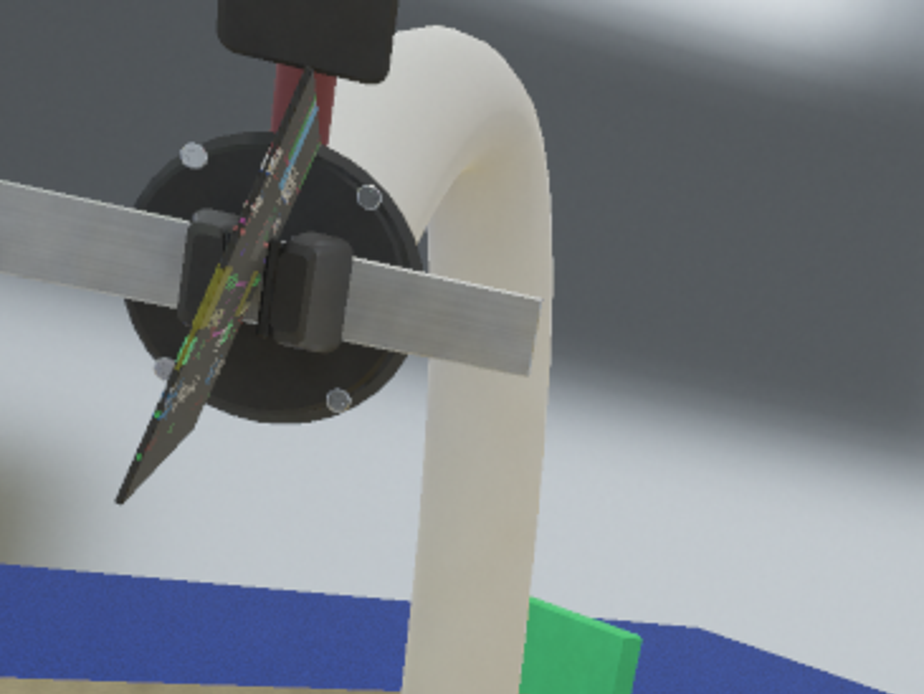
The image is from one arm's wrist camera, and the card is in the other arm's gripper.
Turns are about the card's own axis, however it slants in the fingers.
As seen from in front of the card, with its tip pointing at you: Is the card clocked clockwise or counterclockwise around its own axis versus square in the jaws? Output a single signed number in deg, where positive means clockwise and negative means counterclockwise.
15

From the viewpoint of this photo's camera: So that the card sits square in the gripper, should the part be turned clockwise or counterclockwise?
Counterclockwise

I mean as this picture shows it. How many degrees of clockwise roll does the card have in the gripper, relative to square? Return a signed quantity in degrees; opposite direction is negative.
15
